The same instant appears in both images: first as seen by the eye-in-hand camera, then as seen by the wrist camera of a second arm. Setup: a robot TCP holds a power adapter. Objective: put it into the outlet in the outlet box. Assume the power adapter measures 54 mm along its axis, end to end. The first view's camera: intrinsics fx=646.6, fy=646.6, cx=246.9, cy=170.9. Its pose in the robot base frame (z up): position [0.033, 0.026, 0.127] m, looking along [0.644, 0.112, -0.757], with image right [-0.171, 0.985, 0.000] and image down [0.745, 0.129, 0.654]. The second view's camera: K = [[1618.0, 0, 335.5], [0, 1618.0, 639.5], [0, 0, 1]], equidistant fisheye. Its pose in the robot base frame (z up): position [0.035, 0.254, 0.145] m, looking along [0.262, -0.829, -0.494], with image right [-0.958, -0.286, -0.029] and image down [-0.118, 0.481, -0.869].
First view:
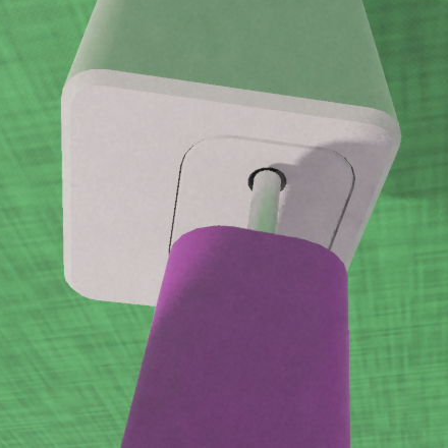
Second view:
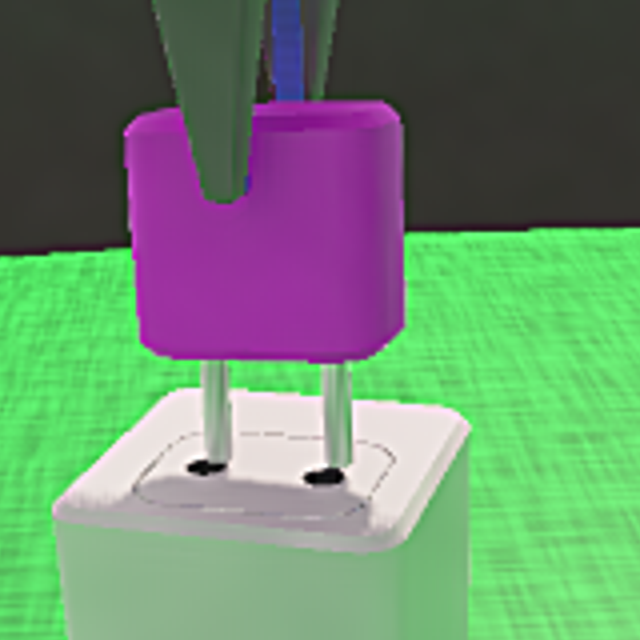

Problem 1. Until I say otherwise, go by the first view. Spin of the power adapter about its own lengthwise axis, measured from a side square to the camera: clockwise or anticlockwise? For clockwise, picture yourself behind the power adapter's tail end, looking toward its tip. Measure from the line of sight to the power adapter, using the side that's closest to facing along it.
clockwise

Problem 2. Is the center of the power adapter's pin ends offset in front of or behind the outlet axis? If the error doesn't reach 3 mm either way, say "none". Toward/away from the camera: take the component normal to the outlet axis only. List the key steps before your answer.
The first view: tip at (258, 218), outlet at (256, 221)
The second view: tip at (279, 463), outlet at (264, 471)
Let g be the gap along the axis, d the offset away from the first view's camera, and s the offset to the right in the first view
s ≈ 0.3 mm
In the first view it looks -0.6 mm out along the axis: 0.71 g + 0.7 d = -0.6
In the second view it looks 2.3 mm across the axis (right is positive): -0.99 d - 0.16 s = 2.3
Solving: g = 1.5 mm, d = -2.4 mm
Answer: none

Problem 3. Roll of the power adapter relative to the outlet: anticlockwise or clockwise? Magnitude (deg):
1 deg anticlockwise

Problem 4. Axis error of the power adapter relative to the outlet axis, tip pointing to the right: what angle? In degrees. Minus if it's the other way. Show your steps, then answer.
Tip at (258, 218)
30 mm back along its center line: (239, 373)
If it were straight, that would be at (261, 372)
The difference has a component of 22.4 px to the left
At about 7.24 px/mm, that's 22.4 / 7.24 = 3.1 mm
Its tail end leans asin(3.1 / 30) = 6° that way, so its tip points to the right
Answer: 6
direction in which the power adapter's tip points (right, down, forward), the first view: [0.10, -0.66, 0.74]
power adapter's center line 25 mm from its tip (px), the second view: (271, 302)
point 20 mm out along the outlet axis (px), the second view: (258, 348)
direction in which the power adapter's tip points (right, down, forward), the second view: [0.03, 0.92, 0.40]
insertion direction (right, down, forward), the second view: [0.03, 0.87, 0.49]
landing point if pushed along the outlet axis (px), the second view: (279, 472)
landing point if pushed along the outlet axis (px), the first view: (258, 211)

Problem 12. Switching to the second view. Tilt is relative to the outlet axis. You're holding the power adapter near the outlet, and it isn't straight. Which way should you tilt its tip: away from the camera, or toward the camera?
away
